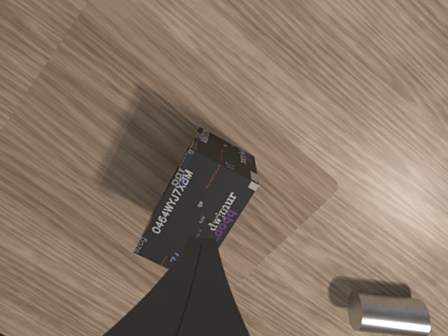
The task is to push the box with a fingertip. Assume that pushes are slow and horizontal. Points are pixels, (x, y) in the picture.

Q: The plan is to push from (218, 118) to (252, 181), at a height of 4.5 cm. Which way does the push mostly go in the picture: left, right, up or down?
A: down

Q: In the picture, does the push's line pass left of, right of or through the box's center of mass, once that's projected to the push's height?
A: Right of it

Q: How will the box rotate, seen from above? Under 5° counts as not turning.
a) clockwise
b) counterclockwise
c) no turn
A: a
